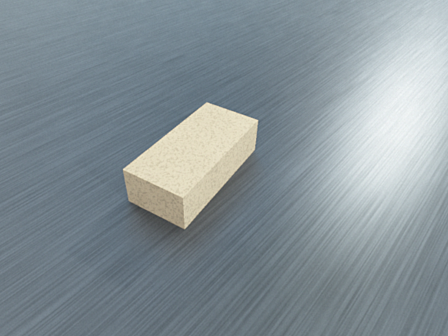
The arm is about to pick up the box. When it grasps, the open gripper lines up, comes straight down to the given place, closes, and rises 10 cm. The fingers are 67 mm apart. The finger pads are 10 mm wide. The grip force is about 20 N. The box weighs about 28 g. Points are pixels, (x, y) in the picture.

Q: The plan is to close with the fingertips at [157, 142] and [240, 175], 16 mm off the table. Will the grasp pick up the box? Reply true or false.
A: true
